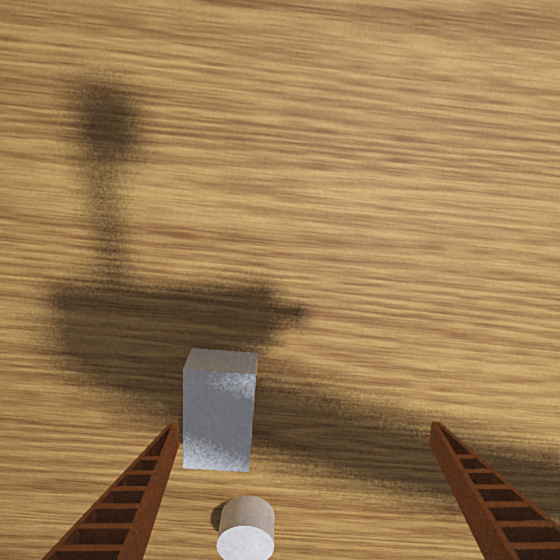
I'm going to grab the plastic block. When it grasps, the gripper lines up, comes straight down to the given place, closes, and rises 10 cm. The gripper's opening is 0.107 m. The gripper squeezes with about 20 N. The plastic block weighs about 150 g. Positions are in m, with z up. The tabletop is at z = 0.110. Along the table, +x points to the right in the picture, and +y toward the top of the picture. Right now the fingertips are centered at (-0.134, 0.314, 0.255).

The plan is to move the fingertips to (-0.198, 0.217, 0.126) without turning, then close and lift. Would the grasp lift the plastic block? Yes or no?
Yes

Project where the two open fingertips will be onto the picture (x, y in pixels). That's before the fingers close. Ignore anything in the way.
(152, 416) and (280, 416)

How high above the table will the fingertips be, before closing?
0.016 m
